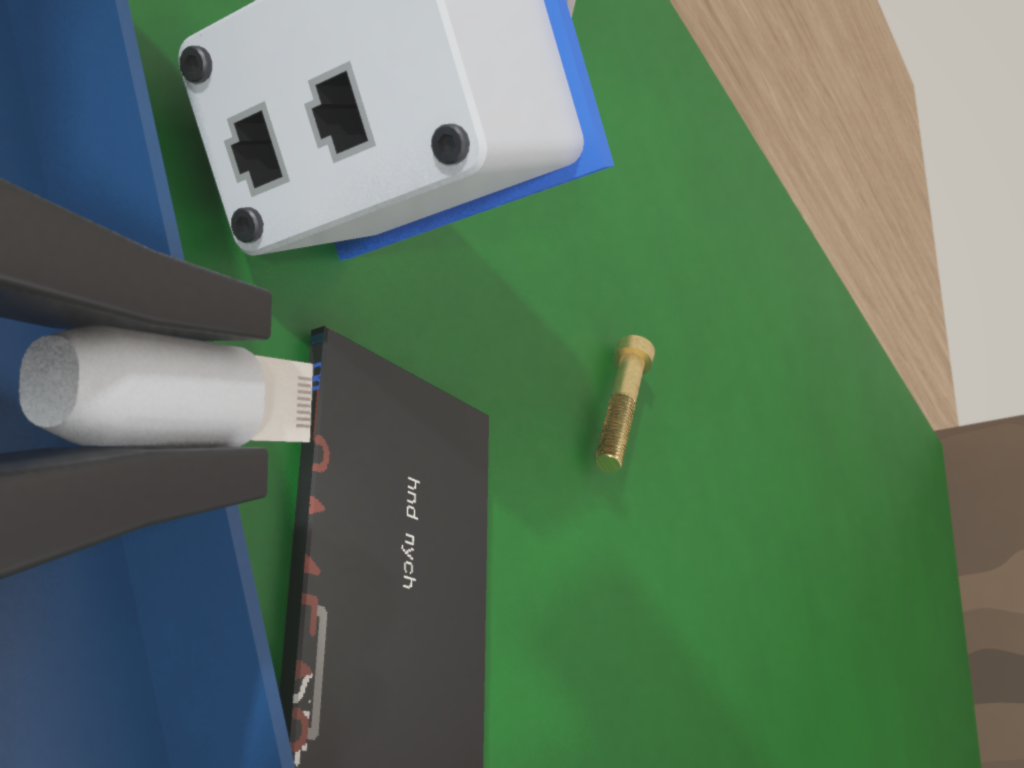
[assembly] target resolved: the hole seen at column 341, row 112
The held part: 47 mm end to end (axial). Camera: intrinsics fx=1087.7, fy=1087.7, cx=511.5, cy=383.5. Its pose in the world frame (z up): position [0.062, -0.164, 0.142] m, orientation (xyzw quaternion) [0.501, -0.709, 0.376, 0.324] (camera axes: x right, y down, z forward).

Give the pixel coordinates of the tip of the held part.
(293,402)
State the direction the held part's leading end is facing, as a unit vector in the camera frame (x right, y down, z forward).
[0.38, 0.07, 0.92]
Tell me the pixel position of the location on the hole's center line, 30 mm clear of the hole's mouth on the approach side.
(216,113)
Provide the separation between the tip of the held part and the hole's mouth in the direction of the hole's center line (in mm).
29
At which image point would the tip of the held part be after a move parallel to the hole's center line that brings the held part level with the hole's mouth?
(400,364)
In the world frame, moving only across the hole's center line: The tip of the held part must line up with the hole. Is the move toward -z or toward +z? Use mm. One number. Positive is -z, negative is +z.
-4
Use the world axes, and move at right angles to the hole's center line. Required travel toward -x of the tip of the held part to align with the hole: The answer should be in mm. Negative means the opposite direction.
-43
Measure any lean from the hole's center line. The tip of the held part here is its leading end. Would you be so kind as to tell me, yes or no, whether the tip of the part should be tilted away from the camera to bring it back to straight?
No
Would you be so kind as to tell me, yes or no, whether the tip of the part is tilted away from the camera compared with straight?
Yes
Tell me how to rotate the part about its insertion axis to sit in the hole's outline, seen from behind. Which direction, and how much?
Counterclockwise, 13 degrees
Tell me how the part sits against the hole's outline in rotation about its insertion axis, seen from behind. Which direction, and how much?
Clockwise, 13 degrees
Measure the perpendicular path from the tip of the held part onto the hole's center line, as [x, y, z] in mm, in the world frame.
[43.3, 0.0, 3.9]
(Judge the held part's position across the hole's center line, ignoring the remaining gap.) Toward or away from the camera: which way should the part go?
Away from the camera
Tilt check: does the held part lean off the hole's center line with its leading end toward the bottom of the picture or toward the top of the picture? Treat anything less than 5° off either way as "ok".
down
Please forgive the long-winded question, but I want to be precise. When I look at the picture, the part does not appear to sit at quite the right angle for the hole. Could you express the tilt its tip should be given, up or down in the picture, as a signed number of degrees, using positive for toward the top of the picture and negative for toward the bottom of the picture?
+16°
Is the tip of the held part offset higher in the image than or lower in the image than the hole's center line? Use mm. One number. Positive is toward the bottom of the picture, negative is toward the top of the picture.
43
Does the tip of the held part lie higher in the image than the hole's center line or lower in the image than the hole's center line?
lower
